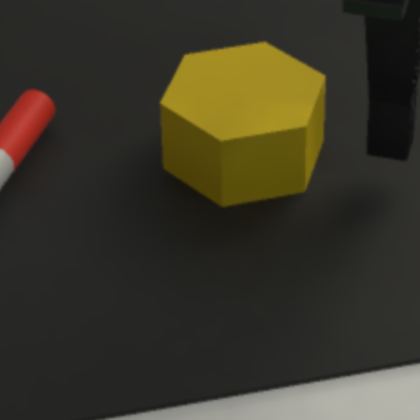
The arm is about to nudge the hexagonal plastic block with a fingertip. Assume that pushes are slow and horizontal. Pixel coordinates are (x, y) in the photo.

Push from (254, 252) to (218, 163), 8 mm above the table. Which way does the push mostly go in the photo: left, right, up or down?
up

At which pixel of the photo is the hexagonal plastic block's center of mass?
(244, 122)

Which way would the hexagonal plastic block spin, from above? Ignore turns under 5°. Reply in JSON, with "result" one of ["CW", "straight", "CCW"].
{"result": "CW"}
